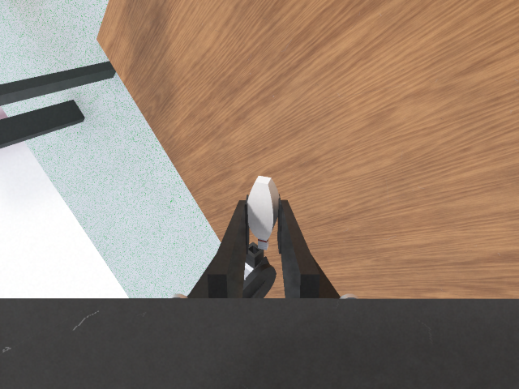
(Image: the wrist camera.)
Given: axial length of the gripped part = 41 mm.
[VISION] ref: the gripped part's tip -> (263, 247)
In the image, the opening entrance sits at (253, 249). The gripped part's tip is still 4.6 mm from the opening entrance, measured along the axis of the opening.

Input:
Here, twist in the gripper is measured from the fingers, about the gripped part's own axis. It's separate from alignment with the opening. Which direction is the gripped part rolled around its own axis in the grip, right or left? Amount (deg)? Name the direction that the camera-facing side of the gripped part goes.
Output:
Unclear from this view: probably between 28 deg left and 8 deg right. I'd look again from closer, or from another side.
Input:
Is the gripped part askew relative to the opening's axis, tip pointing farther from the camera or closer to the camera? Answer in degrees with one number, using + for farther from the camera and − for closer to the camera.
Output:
0
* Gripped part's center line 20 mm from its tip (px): (263, 217)
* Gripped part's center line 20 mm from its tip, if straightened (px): (263, 217)
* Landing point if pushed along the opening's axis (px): (263, 253)
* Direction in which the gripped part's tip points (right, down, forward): [0.01, 0.79, 0.61]
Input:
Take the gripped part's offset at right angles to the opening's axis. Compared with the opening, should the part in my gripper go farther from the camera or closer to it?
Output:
It should go farther from the camera.
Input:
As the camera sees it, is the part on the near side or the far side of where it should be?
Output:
the near side
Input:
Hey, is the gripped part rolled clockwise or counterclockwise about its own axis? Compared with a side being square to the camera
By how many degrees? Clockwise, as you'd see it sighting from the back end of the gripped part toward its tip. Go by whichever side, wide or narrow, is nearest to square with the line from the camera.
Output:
Hard to tell from this view: probably between 33 deg clockwise and 3 deg counterclockwise. I'd look again from closer, or from another side.
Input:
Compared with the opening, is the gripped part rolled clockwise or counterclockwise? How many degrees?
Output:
Can't tell exactly from this view: somewhere between 12 deg counterclockwise and 48 deg counterclockwise. A closer look or another angle would help.
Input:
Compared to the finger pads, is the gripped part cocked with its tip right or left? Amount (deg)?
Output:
0 deg
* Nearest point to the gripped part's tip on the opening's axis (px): (253, 243)
